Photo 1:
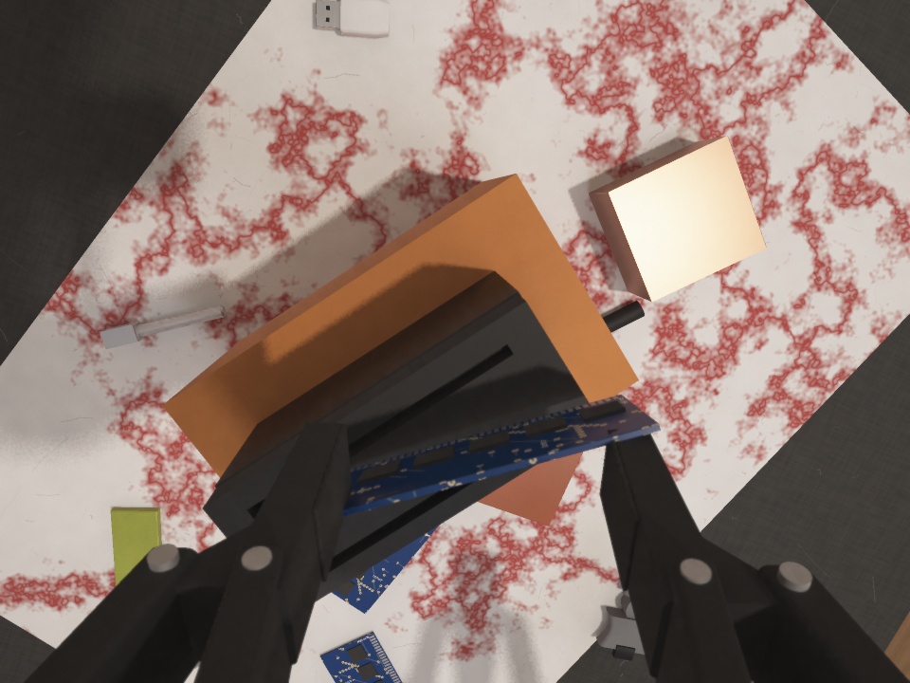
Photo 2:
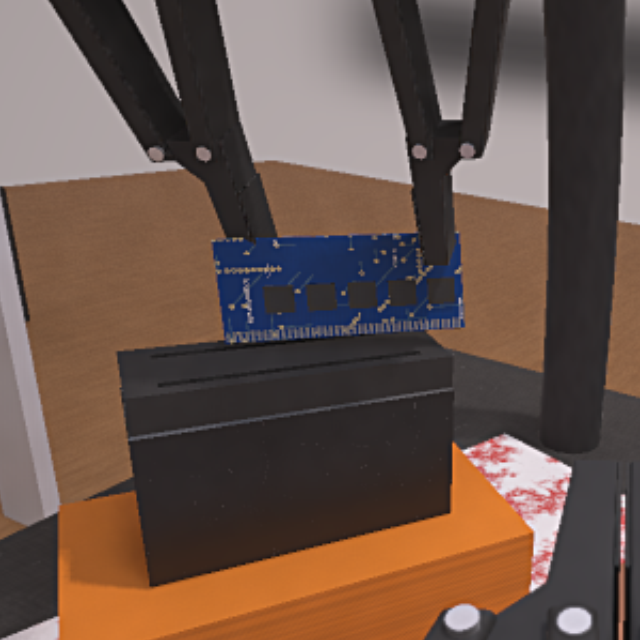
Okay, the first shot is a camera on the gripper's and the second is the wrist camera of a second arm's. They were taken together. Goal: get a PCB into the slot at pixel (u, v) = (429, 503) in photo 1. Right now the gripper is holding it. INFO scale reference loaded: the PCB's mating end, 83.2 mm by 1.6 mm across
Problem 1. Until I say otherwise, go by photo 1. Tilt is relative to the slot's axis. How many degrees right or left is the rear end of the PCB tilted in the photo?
5° left.

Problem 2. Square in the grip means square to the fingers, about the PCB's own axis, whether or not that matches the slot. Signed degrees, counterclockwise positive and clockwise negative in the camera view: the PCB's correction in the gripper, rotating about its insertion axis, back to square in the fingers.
-17°

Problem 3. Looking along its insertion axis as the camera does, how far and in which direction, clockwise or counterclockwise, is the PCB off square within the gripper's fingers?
It's 17° counterclockwise off square in the fingers.

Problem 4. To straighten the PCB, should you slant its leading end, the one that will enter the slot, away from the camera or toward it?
toward

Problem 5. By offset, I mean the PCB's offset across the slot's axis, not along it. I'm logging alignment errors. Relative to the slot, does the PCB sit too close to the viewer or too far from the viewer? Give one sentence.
It sits too close to the viewer.

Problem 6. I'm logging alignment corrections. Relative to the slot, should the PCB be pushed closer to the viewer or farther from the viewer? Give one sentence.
It should be pushed farther from the viewer.

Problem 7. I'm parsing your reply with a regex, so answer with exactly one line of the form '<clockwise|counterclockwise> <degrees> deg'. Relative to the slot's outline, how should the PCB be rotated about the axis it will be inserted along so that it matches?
counterclockwise 17 deg

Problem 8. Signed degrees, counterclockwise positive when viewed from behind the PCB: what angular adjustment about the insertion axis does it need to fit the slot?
+17

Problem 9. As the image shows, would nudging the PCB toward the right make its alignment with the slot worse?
Yes
